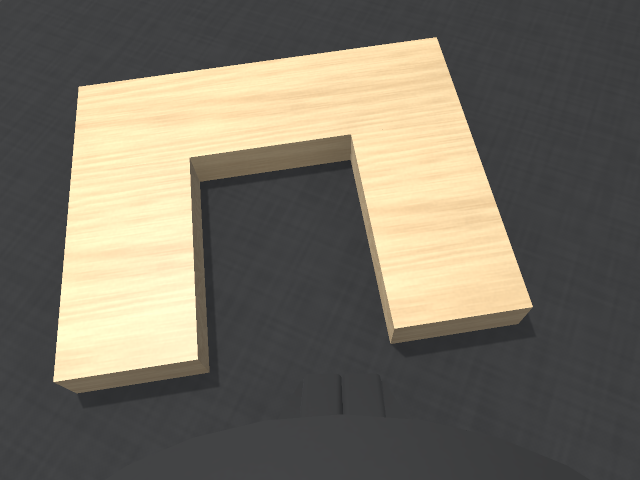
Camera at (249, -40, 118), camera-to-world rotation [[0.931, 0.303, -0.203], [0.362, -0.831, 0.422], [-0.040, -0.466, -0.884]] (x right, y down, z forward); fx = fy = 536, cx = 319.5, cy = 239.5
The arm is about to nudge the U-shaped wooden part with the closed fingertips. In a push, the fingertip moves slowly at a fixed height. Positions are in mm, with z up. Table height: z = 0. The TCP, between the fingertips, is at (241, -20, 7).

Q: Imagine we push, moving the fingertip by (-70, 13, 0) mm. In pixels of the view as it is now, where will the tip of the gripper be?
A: (85, 246)

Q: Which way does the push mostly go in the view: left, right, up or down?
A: left

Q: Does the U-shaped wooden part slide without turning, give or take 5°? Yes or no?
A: No

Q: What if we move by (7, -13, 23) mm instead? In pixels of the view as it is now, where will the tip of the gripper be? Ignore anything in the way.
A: (355, 468)

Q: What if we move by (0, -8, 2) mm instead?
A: (328, 440)

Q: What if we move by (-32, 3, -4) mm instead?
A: (215, 341)

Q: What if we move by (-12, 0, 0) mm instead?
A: (286, 381)

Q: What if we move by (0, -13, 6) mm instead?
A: (317, 465)
